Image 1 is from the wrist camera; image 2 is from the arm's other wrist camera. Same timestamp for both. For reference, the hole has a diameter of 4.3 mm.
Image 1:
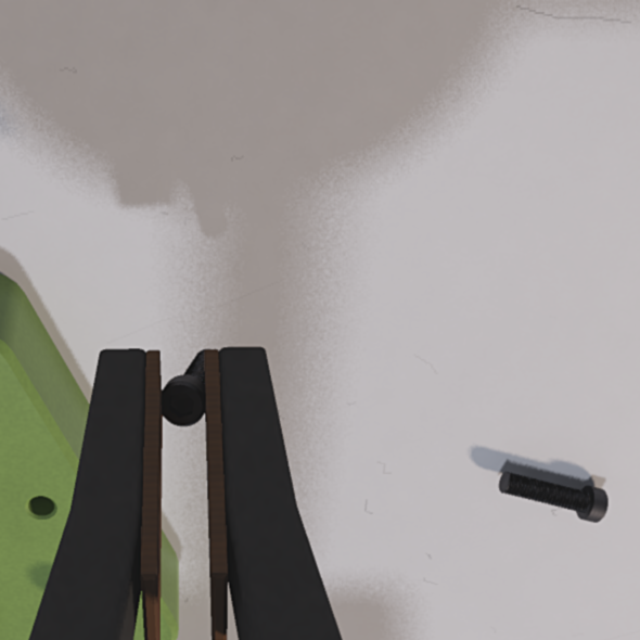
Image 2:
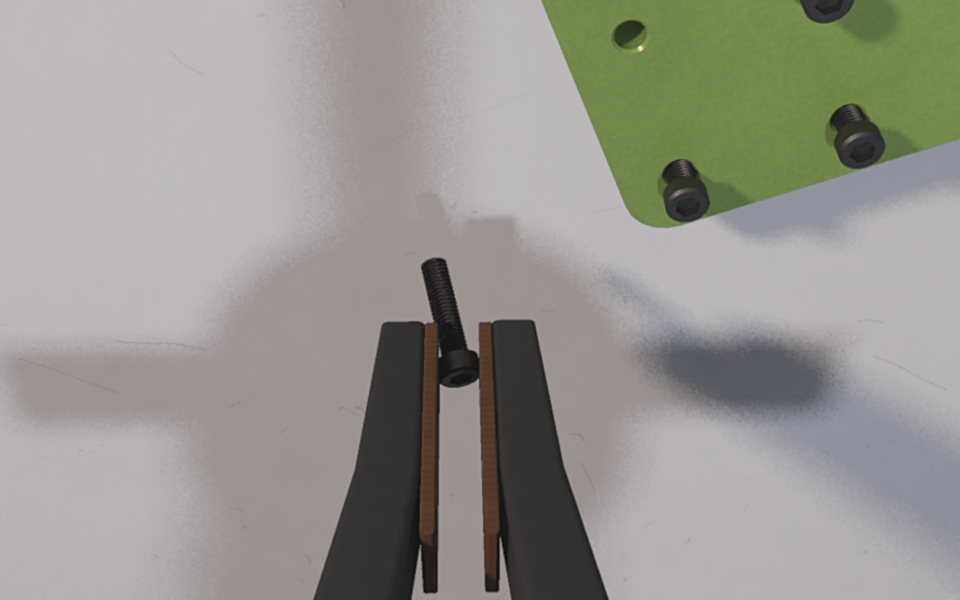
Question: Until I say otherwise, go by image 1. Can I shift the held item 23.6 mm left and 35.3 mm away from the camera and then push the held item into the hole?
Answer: No. Swing the held item's back end 13 degrees right and 17 degrees away from the camera, pivoting on its tip. Then make that move, and slide it straight in.
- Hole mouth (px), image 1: [41, 507]
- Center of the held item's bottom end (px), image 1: [208, 361]
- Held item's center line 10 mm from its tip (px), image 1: [194, 383]
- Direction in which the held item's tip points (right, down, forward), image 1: [0.18, -0.27, 0.95]
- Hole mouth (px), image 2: [630, 36]
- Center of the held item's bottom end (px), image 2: [433, 264]
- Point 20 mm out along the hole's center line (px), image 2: [650, 125]
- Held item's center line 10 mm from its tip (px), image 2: [447, 323]
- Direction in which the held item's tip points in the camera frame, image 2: [-0.22, -0.86, 0.47]
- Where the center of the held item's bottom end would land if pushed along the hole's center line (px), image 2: [433, 233]
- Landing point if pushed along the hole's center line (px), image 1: [207, 333]
